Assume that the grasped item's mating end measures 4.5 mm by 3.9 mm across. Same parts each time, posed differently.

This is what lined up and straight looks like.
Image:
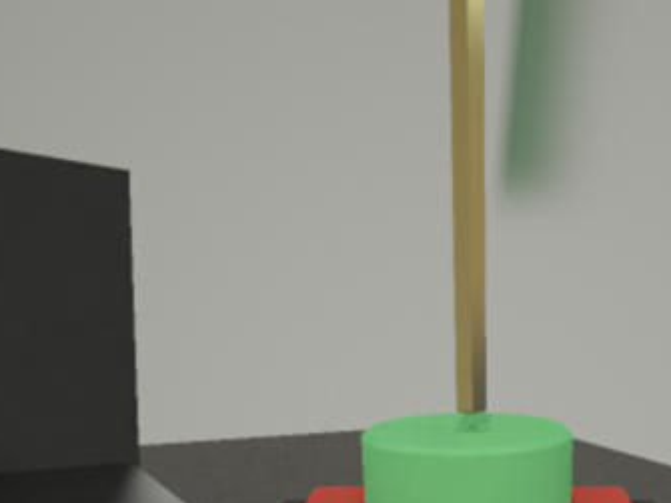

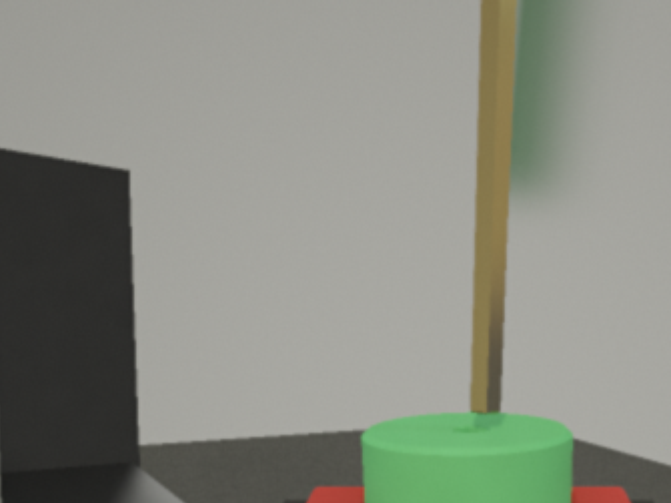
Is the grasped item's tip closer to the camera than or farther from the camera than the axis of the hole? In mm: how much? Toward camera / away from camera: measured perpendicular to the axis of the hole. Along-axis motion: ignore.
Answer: closer, 1 mm
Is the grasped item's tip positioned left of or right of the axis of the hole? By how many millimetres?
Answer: right, 2 mm
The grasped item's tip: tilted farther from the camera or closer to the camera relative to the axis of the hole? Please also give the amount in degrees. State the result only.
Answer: farther, 1°

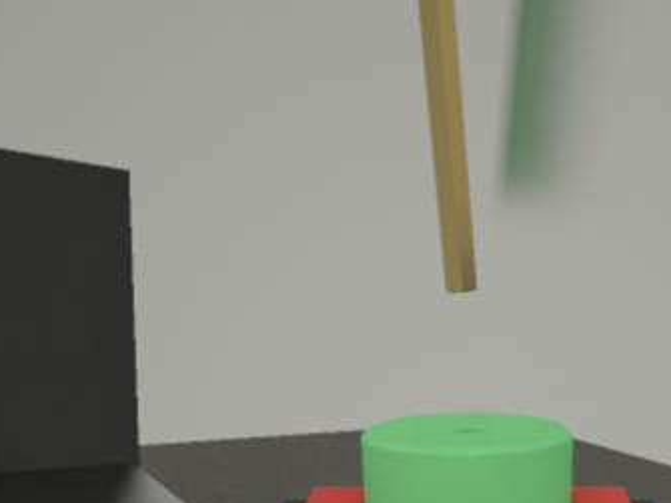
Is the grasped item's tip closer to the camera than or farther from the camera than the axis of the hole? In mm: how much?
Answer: 0 mm
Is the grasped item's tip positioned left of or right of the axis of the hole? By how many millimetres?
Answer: left, 1 mm
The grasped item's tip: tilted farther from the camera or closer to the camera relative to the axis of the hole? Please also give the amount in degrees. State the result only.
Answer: farther, 7°

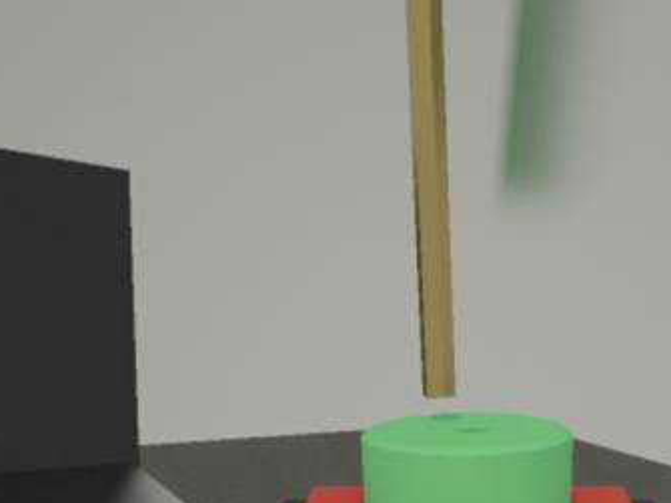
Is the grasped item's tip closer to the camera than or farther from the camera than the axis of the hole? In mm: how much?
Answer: farther, 1 mm
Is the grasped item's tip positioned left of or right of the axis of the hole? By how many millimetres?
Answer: left, 4 mm
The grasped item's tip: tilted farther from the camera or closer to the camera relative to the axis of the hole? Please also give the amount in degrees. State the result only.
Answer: closer, 3°
